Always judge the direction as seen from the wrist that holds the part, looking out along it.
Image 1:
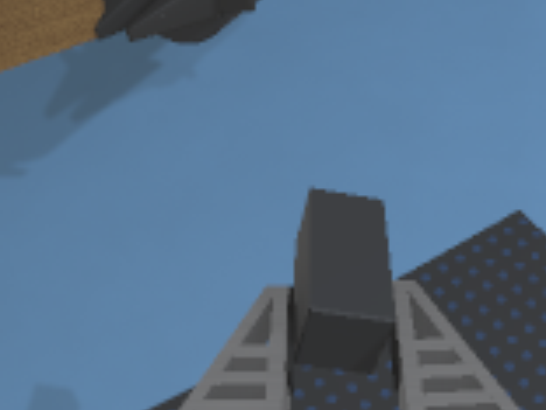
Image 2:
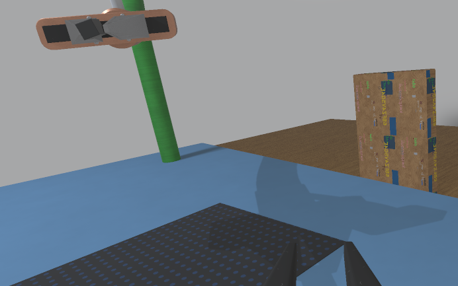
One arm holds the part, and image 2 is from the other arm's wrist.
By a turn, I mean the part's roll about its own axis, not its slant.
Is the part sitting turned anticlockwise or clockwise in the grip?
clockwise
